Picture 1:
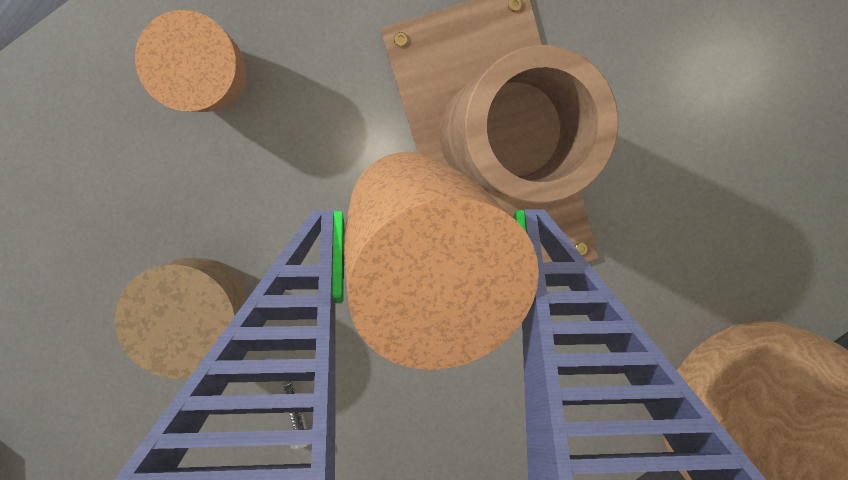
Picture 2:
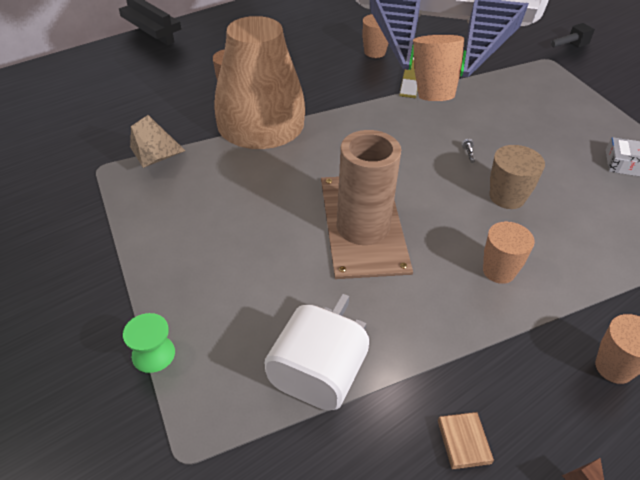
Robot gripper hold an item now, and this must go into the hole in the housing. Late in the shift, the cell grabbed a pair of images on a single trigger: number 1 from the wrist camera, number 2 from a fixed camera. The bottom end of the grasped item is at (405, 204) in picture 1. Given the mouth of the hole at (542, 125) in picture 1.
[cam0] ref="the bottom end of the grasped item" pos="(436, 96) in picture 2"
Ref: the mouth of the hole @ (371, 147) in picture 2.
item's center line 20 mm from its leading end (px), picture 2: (437, 61)
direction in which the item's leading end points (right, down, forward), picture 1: [-0.21, -0.43, 0.88]
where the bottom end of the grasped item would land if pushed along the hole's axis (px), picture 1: (400, 193)
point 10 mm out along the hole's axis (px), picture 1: (554, 123)
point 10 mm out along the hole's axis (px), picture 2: (372, 134)
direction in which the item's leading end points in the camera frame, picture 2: [0.06, 0.88, 0.46]
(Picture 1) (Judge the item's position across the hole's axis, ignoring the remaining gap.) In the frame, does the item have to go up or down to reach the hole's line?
It has to go up in the frame.
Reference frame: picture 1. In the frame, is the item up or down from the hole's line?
It's down from the line in the frame.
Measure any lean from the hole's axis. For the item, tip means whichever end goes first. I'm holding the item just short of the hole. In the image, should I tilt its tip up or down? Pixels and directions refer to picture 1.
Down
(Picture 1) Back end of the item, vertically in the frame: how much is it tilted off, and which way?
18°, down
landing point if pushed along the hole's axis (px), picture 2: (428, 139)
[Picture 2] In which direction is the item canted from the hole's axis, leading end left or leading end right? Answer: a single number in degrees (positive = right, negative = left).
+8
